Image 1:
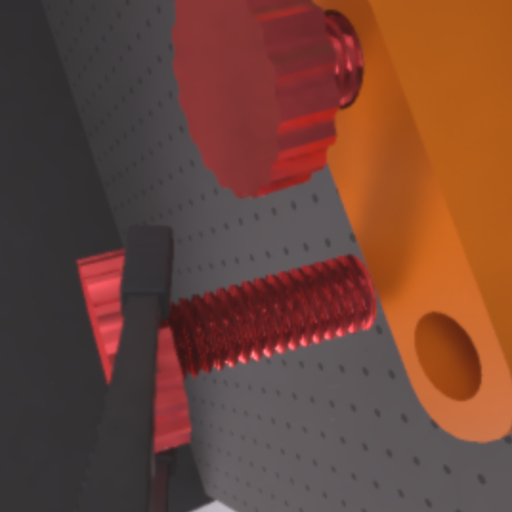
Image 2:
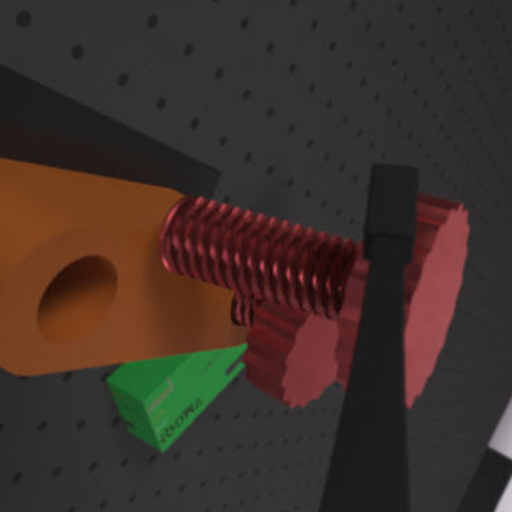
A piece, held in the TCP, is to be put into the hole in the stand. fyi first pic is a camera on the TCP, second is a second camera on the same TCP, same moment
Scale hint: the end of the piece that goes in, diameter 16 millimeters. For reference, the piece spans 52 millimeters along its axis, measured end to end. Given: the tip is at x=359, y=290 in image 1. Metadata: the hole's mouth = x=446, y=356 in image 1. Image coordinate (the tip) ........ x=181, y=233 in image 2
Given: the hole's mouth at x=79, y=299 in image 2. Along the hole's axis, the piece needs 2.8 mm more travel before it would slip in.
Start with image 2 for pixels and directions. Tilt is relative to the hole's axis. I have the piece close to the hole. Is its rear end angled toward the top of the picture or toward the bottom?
Top

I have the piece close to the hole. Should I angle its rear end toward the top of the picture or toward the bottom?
Bottom

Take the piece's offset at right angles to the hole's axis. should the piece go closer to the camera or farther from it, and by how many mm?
closer to the camera, 11.3 mm

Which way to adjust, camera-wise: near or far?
Near.

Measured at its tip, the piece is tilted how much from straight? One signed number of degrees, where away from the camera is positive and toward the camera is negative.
-2°

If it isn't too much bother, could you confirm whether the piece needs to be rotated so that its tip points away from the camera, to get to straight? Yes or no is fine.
Yes
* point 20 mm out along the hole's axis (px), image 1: x=356, y=396
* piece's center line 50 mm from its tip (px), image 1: x=117, y=356
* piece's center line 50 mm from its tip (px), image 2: x=423, y=303
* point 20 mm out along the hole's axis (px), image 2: x=166, y=350
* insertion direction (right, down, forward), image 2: [-0.86, -0.43, 0.27]
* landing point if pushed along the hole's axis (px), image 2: x=170, y=227
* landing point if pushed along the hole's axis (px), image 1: x=370, y=286

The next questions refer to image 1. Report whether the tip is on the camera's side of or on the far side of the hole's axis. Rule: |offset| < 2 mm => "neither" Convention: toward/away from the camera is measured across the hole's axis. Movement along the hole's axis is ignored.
far side

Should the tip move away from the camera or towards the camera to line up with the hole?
towards
